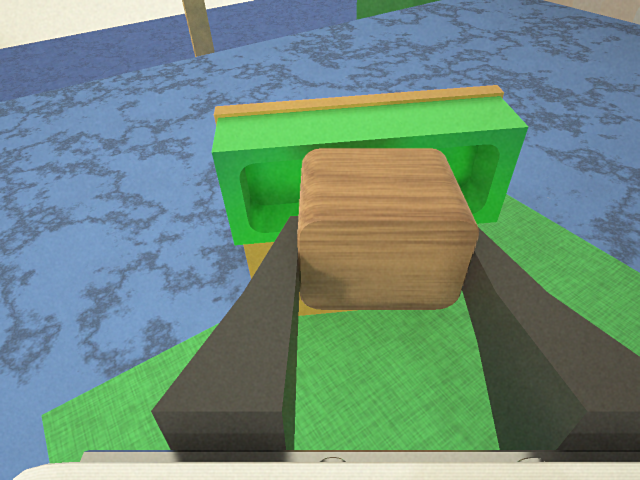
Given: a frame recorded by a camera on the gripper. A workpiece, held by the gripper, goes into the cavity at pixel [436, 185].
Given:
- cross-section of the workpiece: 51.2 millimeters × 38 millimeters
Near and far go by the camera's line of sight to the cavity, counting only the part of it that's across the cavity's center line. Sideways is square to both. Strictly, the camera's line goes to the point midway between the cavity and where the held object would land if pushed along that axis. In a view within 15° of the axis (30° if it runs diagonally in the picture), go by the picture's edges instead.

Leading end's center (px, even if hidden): (371, 193)
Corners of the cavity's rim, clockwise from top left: (381, 152), (503, 142), (482, 213), (376, 223)
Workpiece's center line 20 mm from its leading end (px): (376, 226)
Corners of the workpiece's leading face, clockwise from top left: (303, 149), (447, 149), (429, 231), (305, 231)
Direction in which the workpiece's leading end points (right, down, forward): [0.00, -0.64, 0.77]
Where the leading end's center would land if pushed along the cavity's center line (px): (359, 154)

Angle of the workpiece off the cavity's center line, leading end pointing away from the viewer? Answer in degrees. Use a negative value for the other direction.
5

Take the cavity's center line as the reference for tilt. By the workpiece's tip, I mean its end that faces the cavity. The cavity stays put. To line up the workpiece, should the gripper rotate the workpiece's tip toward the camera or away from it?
Rotate the tip 5° toward the camera.

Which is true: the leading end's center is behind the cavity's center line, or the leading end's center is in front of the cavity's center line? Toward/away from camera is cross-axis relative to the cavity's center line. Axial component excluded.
In front

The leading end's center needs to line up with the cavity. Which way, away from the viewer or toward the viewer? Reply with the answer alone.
Away

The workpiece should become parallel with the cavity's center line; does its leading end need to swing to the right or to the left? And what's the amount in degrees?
Left, 3 deg

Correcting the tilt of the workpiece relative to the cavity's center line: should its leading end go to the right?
No

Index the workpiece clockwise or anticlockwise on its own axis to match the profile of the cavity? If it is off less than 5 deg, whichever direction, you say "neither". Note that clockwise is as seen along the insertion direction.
neither

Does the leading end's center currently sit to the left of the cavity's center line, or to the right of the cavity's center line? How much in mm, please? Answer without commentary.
Left, 25.3 mm

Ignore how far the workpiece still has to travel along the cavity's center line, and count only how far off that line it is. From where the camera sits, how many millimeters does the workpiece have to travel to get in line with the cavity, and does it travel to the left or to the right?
25.3 mm, to the right

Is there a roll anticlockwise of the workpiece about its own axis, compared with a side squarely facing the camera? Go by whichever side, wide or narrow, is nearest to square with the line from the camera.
No
